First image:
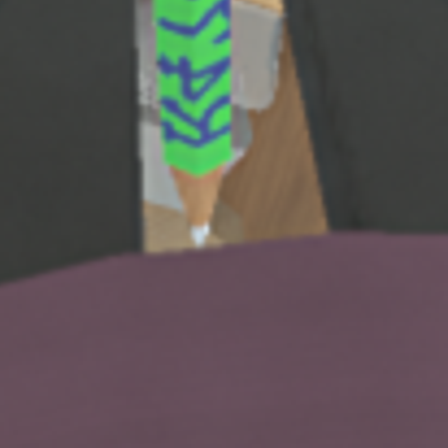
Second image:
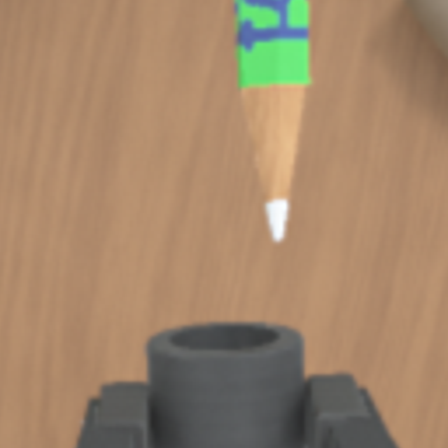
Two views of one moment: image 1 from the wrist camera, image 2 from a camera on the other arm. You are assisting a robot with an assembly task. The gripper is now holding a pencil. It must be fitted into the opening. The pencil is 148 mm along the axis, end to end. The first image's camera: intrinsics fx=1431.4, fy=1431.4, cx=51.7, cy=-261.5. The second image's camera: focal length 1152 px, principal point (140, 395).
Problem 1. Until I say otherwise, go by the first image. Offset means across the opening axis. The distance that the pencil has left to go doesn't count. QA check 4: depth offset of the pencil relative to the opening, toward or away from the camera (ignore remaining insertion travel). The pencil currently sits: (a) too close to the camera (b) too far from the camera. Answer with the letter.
b

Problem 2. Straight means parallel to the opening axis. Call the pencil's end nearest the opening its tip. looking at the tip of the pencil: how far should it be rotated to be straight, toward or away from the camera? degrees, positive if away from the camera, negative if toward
+3°

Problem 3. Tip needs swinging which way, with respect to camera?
Away from the camera.

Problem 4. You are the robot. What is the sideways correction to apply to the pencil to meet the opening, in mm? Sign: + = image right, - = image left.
-8.7 mm

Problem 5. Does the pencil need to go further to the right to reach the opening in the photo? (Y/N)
N
